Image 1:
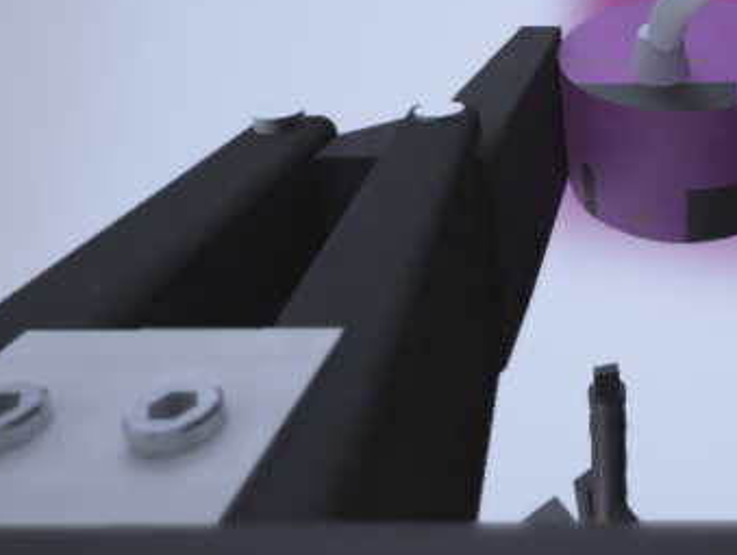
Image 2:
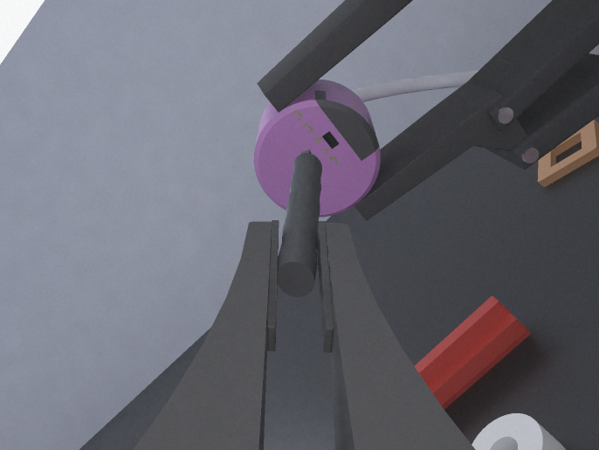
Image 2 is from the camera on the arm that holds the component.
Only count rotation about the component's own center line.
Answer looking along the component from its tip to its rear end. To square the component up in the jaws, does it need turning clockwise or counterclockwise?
Counterclockwise
